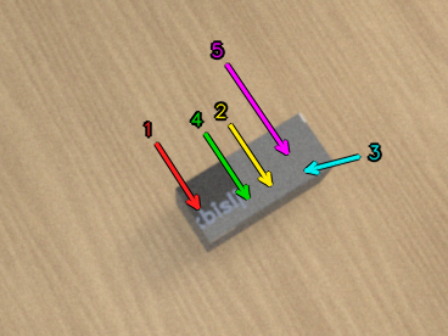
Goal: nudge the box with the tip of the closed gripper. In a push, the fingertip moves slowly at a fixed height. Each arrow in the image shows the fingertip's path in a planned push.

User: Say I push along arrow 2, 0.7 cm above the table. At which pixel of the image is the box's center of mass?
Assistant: [251, 185]

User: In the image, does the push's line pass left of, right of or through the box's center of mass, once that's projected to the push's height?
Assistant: Right of it

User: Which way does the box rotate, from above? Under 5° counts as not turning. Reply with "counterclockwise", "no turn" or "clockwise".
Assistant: clockwise
